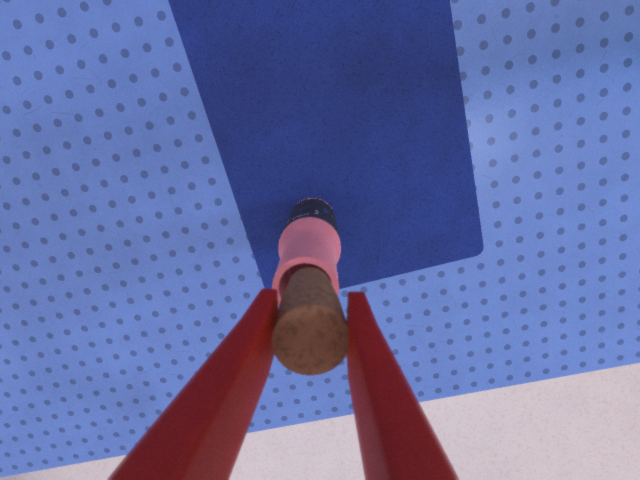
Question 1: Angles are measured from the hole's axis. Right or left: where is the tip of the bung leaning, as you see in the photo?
left
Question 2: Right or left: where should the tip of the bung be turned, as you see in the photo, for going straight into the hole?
right
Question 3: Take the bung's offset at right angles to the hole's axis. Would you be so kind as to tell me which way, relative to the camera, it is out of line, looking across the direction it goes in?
Toward the camera
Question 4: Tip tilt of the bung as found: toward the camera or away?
As found, the tip is tilted 2° away from the camera.
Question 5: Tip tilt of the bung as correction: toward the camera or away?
As correction, the tip should be tilted 2° toward the camera.
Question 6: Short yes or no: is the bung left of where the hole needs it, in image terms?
No
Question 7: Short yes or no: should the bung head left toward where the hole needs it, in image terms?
Yes
